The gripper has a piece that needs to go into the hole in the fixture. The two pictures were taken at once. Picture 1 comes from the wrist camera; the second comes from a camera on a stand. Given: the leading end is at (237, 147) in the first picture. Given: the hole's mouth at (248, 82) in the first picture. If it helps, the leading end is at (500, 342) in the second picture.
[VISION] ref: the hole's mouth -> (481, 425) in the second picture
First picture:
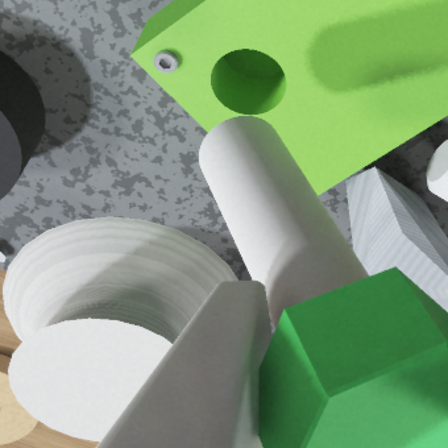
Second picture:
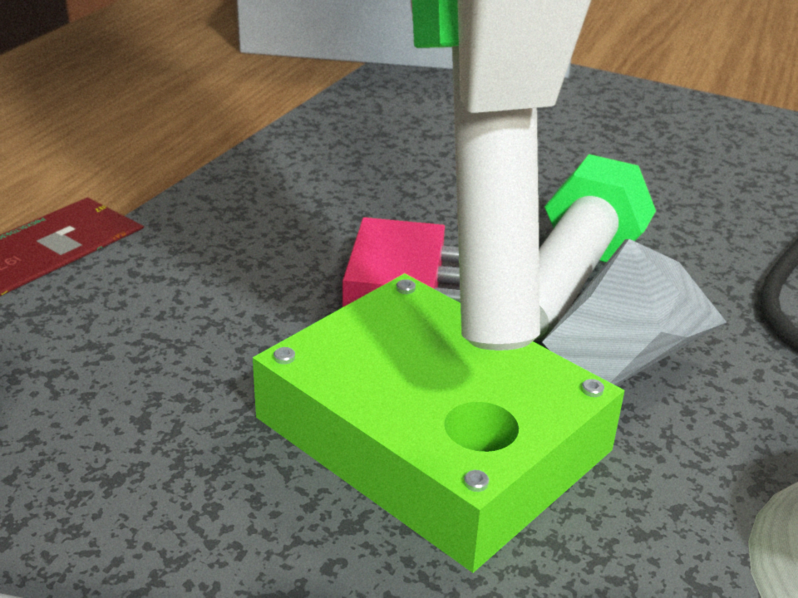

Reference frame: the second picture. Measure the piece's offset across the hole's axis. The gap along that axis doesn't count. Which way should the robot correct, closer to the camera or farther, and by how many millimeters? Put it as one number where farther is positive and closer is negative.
-1 mm
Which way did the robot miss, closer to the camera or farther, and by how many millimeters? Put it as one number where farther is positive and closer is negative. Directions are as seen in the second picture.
+1 mm
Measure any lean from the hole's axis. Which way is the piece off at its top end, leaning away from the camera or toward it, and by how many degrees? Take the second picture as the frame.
Away from the camera, 20°
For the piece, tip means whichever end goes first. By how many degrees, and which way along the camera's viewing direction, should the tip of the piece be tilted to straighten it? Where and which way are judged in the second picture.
20° away from the camera
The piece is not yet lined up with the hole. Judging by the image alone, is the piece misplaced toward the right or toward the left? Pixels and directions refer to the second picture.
Toward the right
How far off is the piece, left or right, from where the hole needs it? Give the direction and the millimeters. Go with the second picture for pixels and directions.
2 mm right
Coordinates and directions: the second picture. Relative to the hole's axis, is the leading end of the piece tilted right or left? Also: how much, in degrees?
Right, 7°
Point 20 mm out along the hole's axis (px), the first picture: (239, 128)
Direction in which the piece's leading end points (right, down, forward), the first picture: [-0.44, -0.50, 0.74]
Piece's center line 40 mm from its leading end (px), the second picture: (496, 154)
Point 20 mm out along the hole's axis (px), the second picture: (488, 355)
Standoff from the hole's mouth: 2.4 cm
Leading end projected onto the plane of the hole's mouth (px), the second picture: (491, 425)
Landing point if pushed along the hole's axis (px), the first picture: (249, 91)
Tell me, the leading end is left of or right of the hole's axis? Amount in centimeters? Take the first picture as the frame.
Right, 0.1 cm
